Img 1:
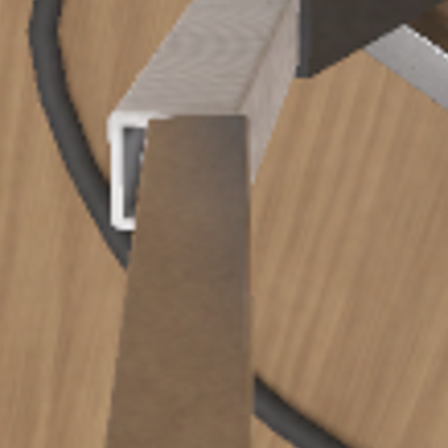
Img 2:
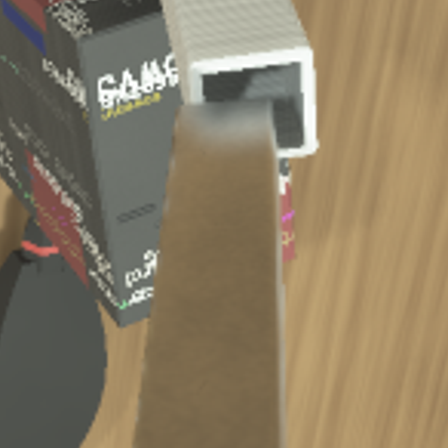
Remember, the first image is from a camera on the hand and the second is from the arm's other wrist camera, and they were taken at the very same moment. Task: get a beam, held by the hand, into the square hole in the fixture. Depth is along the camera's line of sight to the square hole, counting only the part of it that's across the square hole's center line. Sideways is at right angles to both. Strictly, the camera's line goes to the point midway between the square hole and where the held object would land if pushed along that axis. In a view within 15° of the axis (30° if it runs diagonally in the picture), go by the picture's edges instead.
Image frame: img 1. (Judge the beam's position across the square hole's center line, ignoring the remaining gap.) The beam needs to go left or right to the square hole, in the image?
Left

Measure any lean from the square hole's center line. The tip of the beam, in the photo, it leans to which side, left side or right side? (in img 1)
left

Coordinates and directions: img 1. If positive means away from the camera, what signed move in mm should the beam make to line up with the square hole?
+4 mm

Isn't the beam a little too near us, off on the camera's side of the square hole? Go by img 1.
Yes

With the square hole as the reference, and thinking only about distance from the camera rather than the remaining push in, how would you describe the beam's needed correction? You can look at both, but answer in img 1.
Further from the camera

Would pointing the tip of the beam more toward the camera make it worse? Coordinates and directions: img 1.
Yes

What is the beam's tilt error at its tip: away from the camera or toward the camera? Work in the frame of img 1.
The tip is off by 1.5° toward the camera.
